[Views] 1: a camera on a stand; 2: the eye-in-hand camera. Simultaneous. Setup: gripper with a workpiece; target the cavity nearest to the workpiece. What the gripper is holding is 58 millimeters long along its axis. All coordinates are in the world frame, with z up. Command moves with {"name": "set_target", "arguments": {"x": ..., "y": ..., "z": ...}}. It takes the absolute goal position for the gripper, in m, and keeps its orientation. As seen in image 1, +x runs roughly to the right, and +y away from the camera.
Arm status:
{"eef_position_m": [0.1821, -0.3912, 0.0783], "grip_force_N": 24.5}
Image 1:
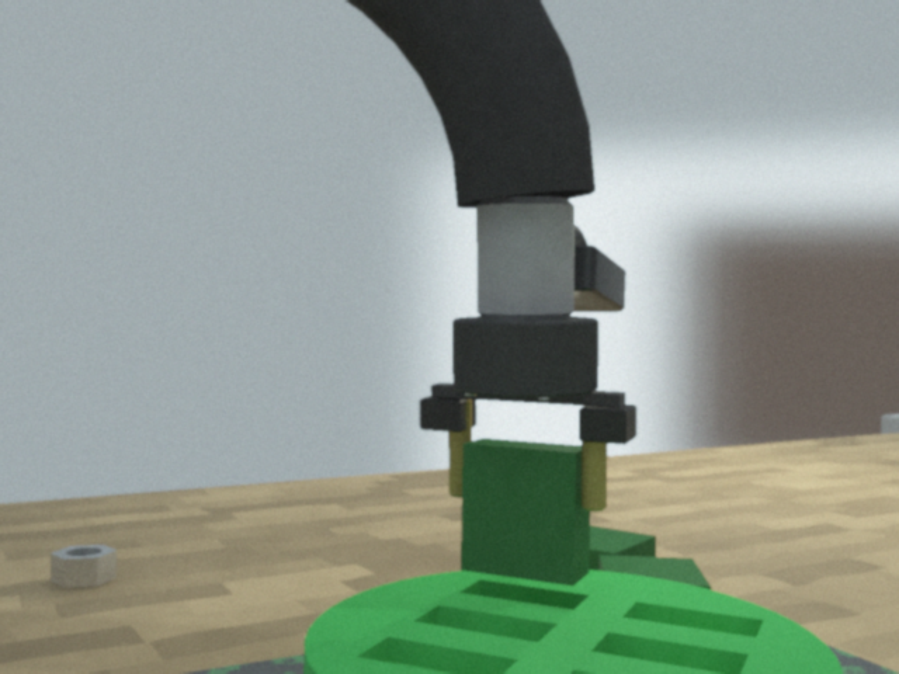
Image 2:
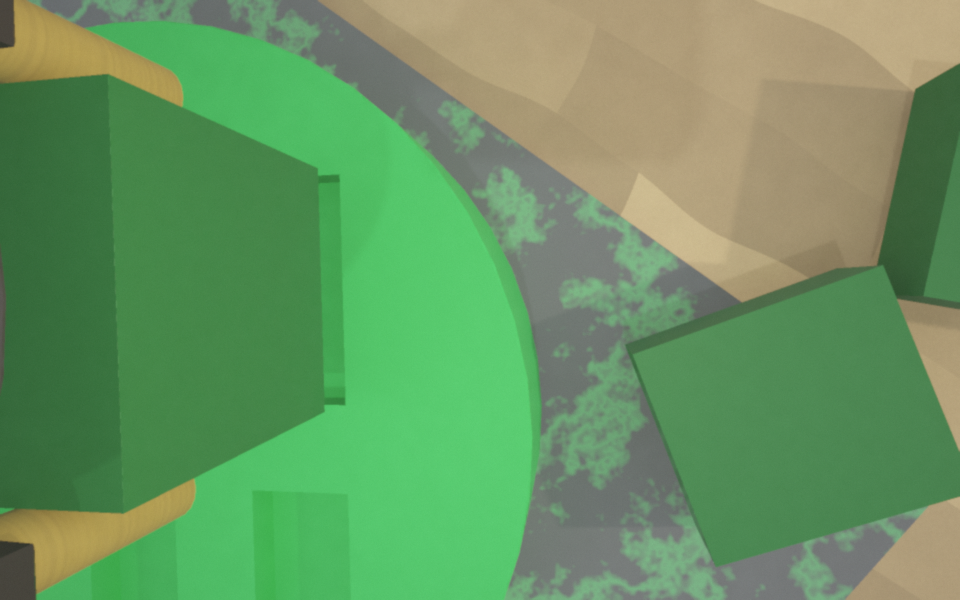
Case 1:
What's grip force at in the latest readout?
24.5 N
